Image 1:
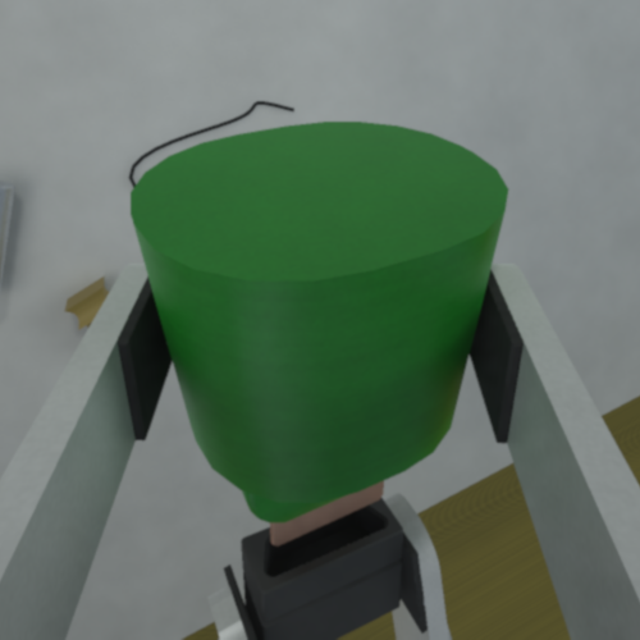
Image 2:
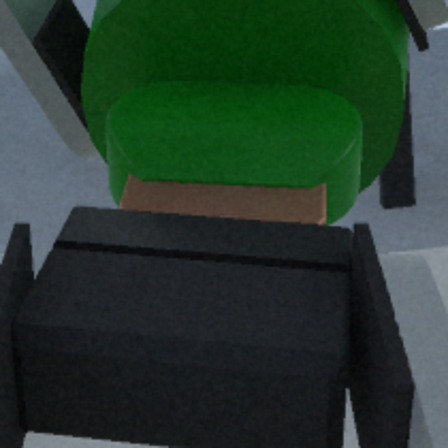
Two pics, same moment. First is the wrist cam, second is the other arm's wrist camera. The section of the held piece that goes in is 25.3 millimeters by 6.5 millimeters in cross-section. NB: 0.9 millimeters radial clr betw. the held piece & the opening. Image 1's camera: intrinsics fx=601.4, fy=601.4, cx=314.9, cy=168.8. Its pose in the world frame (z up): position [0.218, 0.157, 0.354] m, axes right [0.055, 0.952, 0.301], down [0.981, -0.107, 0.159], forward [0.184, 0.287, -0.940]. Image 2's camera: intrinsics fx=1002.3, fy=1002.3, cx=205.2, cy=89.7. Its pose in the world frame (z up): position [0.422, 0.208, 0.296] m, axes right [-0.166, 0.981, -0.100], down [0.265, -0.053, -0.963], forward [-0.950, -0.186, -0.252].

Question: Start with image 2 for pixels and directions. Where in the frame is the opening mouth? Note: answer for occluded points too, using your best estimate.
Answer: [209, 264]

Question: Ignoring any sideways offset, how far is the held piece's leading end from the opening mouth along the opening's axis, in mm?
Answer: 6.1 mm

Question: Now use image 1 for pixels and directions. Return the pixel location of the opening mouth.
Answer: [322, 533]

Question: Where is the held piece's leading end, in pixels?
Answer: [323, 509]

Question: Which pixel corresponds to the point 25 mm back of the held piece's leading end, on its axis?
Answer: [322, 420]

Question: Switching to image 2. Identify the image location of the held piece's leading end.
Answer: [220, 238]

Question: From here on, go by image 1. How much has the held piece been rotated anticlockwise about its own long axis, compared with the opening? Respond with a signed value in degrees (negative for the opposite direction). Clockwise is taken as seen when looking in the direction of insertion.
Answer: 0

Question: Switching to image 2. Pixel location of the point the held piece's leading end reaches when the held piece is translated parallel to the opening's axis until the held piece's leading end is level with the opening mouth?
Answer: [213, 266]

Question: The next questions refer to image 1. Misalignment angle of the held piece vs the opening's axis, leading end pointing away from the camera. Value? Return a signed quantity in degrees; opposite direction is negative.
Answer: 6

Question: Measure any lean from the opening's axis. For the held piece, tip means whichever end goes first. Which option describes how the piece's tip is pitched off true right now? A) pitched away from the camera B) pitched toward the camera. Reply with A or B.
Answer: A

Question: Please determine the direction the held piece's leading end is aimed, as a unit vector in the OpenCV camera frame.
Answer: [0.01, 0.91, 0.41]

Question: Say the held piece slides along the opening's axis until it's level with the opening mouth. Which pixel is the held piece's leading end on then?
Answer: [323, 531]

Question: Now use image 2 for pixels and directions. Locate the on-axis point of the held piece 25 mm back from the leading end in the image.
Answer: [236, 131]

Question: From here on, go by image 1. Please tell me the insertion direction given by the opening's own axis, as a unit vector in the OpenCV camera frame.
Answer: [0.01, 0.95, 0.32]

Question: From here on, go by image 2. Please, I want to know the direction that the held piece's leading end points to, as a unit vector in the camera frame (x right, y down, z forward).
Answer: [-0.10, 0.48, -0.87]

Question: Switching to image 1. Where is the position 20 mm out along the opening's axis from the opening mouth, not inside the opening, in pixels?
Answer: [322, 457]

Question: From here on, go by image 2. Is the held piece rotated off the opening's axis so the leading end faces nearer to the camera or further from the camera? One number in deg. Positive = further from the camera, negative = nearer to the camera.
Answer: 5

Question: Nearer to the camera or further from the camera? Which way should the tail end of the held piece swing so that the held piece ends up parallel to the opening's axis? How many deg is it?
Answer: Further, 5°
